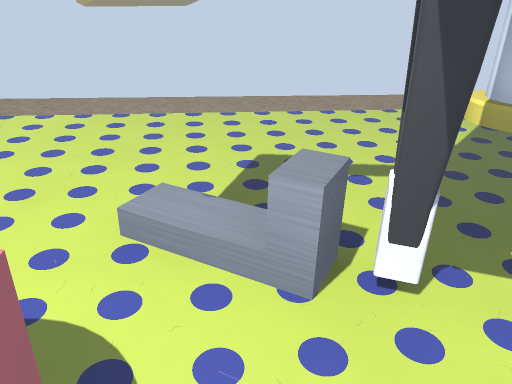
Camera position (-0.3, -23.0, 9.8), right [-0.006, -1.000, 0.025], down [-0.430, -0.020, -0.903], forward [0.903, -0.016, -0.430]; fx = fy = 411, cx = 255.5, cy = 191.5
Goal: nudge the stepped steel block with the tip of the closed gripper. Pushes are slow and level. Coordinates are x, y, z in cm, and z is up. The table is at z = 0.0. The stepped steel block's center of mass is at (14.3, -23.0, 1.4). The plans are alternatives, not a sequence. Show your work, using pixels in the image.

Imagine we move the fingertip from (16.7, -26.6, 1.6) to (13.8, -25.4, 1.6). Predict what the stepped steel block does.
Center of mass: (249, 224)
Path: (327, 195) to (309, 226)
Looking along the push, its line passes 2.4 cm left of the center of mass.
Pushing on the left turns it clockwise.
Answer: It slides, and turns clockwise by about 20° (seen from above).

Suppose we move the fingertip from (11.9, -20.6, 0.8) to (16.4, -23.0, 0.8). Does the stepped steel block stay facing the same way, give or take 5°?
Center of mass: (249, 224)
Path: (182, 270) to (247, 212)
Looking along the push, its line passes 1.1 cm left of the center of mass.
Pushing on the left turns it clockwise.
Answer: No

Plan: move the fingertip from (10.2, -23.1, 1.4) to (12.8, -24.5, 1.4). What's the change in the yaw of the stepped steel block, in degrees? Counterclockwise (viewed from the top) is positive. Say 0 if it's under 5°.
Center of mass: (249, 224)
Path: (251, 287) to (287, 244)
Looking along the push, its line passes 2.0 cm right of the center of mass.
Pushing on the right turns it counterclockwise.
Answer: 21
